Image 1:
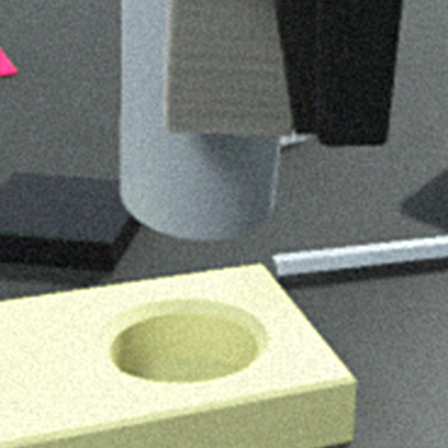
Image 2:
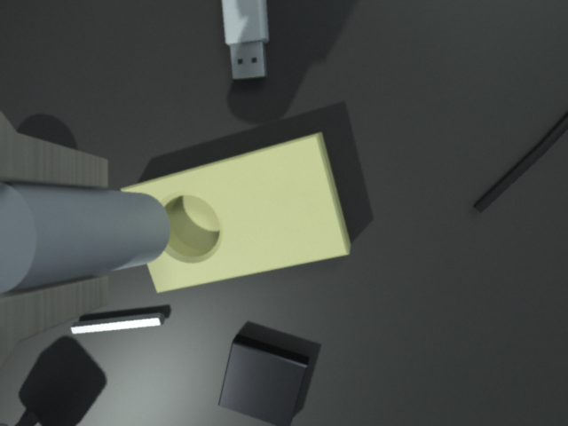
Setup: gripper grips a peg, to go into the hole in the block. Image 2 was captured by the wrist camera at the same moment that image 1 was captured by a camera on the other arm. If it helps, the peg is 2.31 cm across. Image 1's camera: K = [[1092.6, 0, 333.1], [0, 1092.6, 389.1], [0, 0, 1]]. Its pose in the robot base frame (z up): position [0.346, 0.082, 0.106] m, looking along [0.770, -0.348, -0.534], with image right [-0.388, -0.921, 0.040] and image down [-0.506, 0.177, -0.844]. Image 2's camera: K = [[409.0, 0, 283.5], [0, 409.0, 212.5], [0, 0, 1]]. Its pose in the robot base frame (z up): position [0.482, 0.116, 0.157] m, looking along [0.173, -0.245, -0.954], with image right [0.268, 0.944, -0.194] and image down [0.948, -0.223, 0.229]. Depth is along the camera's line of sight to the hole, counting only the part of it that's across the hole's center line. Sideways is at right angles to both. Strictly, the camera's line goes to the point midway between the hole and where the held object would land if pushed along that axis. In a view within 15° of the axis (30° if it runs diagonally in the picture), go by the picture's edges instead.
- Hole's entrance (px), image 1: (183, 338)
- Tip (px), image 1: (197, 192)
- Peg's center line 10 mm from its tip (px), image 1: (201, 135)
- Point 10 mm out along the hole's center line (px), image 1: (181, 285)
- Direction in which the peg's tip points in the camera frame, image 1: [-0.14, 0.70, 0.70]
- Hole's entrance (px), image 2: (187, 227)
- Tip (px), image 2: (138, 228)
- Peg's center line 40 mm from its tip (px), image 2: (30, 235)
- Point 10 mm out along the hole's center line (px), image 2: (176, 235)
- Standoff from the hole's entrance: 30 mm
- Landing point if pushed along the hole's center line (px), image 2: (178, 208)
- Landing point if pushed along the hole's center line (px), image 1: (202, 360)
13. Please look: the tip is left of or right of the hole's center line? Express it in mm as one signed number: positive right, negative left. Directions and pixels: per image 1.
3
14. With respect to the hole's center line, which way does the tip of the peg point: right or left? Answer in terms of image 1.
Left
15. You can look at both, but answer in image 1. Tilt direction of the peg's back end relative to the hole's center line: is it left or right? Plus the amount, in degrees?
Right, 4.5 degrees
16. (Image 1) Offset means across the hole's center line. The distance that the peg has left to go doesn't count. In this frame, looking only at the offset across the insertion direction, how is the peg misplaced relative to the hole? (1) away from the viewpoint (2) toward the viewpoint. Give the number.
2
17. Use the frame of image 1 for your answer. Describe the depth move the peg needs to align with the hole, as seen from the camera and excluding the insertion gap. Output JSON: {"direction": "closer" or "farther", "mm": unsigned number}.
{"direction": "farther", "mm": 8}
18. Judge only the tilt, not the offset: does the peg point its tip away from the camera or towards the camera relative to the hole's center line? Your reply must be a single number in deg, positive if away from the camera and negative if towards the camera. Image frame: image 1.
13.1
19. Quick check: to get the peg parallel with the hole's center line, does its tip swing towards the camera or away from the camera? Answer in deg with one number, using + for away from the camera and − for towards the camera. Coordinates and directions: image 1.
-13.1
